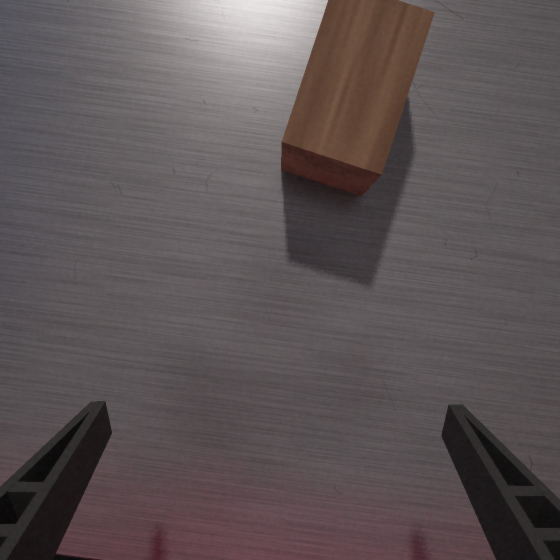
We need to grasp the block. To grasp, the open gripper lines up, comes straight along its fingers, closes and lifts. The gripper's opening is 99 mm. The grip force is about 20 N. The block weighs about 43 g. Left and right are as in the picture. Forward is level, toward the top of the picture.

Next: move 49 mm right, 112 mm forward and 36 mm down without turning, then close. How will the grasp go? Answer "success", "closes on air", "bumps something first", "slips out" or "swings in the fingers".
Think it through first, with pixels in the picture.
Open fingertips: (275, 97) and (530, 100)
Their height above the table: 16 mm
Way in: clear.
The fingers overlap it by 22 mm from their tips.
Width at the pads: 36 mm
Once gripped, the pads press on it head-on.
Weight: about 43 g
Center of mass: (349, 99)
The pads can hold that.
Answer: success

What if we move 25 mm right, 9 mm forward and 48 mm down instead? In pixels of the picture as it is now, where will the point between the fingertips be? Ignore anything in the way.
(337, 358)

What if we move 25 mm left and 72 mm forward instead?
(191, 176)

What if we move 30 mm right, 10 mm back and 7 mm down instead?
(374, 443)

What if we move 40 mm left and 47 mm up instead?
(52, 508)
